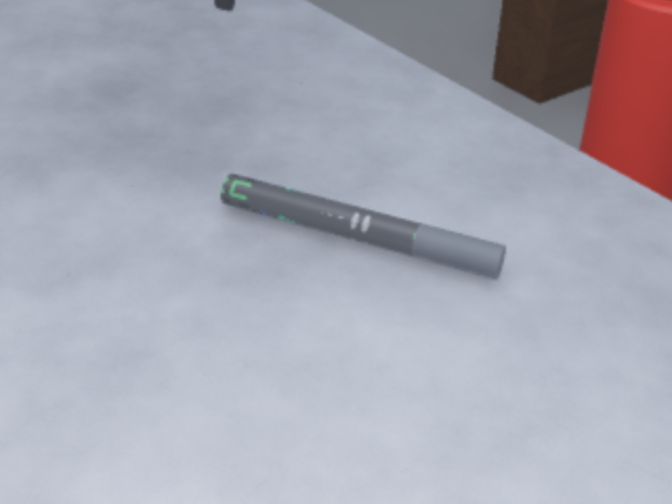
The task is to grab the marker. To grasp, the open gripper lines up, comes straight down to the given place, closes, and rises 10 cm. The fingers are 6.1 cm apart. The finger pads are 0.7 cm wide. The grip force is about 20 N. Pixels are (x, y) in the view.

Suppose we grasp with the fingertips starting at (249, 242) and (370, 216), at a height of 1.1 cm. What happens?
A finger hits the marker on the way in.
